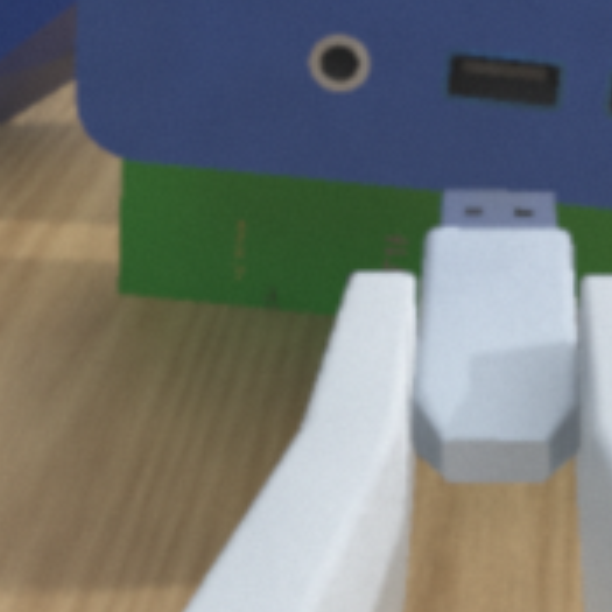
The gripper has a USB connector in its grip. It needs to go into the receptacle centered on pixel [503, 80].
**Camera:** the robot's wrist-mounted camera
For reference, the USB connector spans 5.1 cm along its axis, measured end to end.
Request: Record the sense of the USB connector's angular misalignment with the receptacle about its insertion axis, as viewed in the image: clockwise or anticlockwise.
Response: anticlockwise
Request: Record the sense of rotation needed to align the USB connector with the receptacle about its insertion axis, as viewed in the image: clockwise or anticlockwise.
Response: clockwise
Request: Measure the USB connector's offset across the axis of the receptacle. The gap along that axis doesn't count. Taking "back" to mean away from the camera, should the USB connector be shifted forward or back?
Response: forward
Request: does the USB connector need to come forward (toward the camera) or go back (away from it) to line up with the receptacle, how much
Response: forward, 8.4 mm
